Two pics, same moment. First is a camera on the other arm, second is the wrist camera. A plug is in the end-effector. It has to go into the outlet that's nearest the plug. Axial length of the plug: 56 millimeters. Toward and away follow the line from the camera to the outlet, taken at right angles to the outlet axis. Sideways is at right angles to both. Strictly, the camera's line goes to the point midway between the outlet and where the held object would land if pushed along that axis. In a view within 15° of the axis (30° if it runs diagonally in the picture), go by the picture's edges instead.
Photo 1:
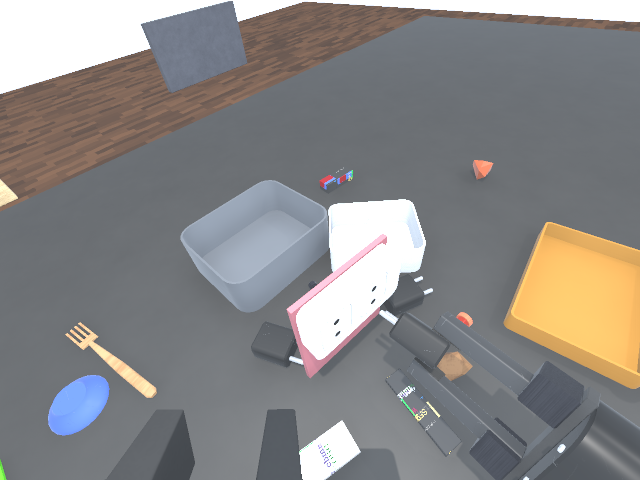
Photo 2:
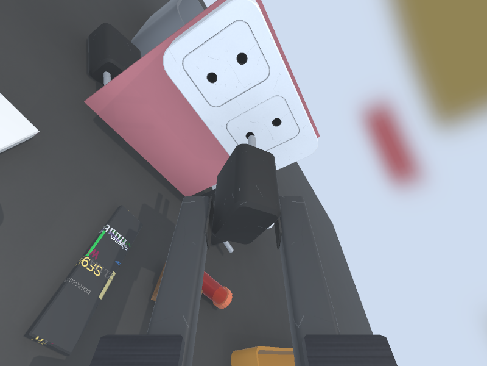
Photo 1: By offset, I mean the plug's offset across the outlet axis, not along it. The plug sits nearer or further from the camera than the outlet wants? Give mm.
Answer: Further, 12.5 mm.
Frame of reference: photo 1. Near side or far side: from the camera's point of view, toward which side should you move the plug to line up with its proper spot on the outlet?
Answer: Near side
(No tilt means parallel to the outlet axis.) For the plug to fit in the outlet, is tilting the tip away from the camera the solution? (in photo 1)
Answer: Yes
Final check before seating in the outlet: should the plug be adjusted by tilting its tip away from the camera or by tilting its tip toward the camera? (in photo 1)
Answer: It should be adjusted by tilting its tip 6° away from the camera.
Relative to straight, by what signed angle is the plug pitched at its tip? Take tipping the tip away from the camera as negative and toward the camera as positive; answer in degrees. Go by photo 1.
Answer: +6°
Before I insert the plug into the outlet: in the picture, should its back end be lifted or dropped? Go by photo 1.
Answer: Dropped
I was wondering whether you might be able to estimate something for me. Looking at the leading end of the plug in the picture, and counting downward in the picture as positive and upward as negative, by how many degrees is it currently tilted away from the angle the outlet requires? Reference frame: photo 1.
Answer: +3°
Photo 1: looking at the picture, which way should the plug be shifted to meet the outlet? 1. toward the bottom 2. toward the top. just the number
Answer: 2
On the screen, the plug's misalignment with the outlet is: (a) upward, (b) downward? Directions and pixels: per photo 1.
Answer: (b) downward
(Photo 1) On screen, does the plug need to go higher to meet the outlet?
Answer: Yes
